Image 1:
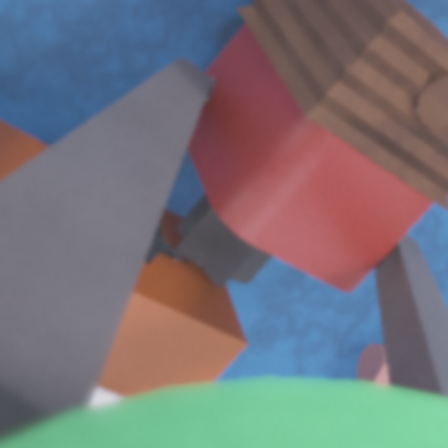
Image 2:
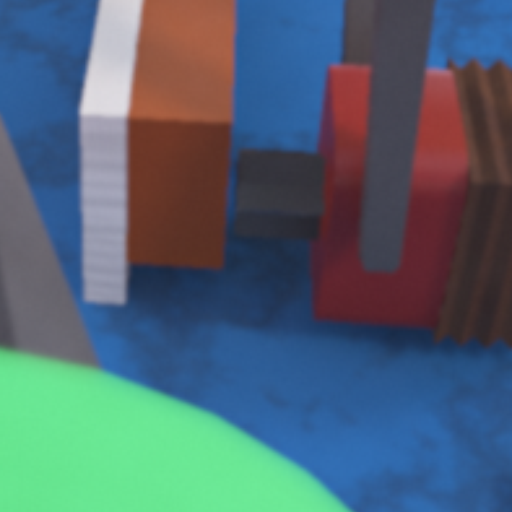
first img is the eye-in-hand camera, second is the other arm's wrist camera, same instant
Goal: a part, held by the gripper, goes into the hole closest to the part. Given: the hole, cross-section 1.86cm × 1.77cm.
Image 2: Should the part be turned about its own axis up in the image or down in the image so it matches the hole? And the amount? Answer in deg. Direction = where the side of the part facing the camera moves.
up, 2°
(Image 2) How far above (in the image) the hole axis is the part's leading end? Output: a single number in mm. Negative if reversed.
-7.6
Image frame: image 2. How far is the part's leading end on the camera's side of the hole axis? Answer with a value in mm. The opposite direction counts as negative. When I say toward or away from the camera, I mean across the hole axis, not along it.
12.1
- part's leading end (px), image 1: (207,259)
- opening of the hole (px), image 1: (138,230)
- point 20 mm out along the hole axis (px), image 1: (207,149)
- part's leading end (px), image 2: (236,188)
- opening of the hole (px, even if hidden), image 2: (228,149)
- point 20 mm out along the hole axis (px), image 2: (327,155)
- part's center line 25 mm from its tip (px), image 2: (367,195)
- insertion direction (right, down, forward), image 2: [-0.99, -0.05, 0.12]
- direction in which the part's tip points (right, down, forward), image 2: [-0.99, -0.05, 0.12]
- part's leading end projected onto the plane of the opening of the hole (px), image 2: (227,187)
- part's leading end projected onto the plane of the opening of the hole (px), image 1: (201,266)
